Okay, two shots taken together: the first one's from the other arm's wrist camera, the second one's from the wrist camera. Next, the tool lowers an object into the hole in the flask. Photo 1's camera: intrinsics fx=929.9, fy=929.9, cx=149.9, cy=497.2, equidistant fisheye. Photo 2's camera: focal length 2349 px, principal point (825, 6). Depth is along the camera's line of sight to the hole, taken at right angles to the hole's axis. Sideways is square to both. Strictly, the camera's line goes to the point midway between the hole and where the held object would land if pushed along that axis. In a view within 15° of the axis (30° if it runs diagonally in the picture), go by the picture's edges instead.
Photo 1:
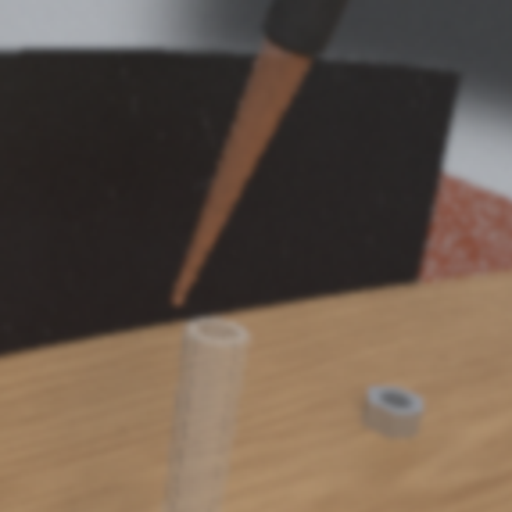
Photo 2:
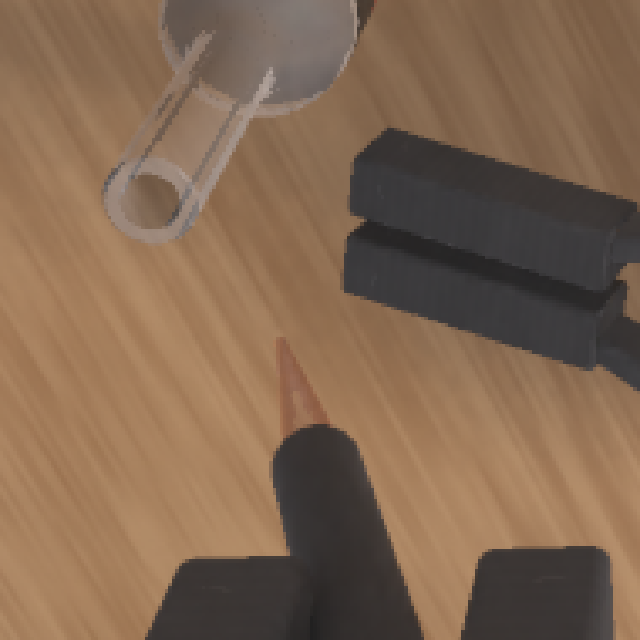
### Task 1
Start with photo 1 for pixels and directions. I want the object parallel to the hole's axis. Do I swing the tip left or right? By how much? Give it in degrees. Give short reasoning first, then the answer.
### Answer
Tip at (176, 301)
30 mm back along its center line: (262, 107)
If it were straight, that would be at (201, 78)
The difference has a component of 63.5 px right
At about 8.48 px/mm, that's 63.5 / 8.48 = 7.5 mm
Its rear end leans asin(7.5 / 30) = 14° that way, so its tip points left
So: Right, 14°
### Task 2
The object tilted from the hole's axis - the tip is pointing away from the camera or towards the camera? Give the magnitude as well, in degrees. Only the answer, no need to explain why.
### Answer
Away, 13°
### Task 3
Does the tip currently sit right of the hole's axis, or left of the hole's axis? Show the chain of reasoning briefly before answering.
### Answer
Tip at (176, 301), hole at (217, 330)
Gap along the axis ≈ 10.8 mm
Pushed straight in, it lands at (168, 374)
Its miss has a component of 43.2 px left
Scale that way ≈ 6.85 px/mm
Offset = 43.2 / 6.85 = 6.3 mm
So: Left
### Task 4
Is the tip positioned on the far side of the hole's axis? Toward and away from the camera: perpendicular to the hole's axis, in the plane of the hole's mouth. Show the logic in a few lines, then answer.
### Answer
Photo 1: tip at (176, 301), hole at (217, 330)
Photo 2: tip at (280, 342), hole at (149, 202)
Let g be the gap along the axis, d the offset away from photo 1's camera, and s the offset to the right in photo 1
s ≈ -6.3 mm
In photo 1 it looks 3.1 mm out along the axis: 0.92 g + 0.39 d + 0.01 s = 3.1
In photo 2 it looks 18.6 mm across the axis (right is positive): -0.96 d - 0.28 s = 18.6
Solving: g = 10.9 mm, d = -17.5 mm
So: No
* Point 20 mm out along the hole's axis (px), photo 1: (233, 207)
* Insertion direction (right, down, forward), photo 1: [-0.09, 0.83, 0.55]
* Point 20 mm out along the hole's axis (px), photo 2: (98, 286)
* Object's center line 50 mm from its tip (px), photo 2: (329, 510)
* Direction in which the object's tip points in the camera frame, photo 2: [-0.30, -0.14, 0.94]
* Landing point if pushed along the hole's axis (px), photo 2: (300, 294)
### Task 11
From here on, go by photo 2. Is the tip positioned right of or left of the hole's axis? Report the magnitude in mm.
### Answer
Right, 18.4 mm
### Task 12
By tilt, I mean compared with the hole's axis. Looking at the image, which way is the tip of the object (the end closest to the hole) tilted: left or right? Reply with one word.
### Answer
left
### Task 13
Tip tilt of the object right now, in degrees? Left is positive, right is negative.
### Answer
+9°
